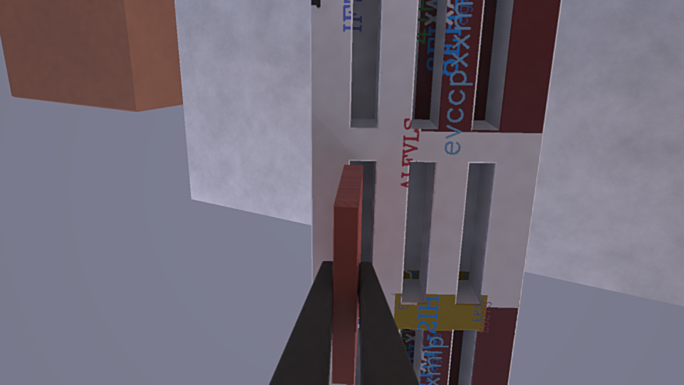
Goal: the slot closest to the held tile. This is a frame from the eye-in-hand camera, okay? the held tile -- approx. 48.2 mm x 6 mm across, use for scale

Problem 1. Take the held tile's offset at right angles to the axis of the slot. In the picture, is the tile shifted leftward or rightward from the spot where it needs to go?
It's shifted leftward.
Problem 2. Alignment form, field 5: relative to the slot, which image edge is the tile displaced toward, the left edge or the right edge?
Left edge
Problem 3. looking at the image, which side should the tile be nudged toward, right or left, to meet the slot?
right
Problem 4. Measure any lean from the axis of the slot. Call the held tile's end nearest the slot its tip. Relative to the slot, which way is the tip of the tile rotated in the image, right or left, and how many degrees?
Right, 2 degrees
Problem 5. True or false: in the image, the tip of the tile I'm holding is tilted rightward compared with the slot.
True
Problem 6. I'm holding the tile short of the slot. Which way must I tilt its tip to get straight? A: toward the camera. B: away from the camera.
A
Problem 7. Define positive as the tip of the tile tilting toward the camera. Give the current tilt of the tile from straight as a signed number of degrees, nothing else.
-2
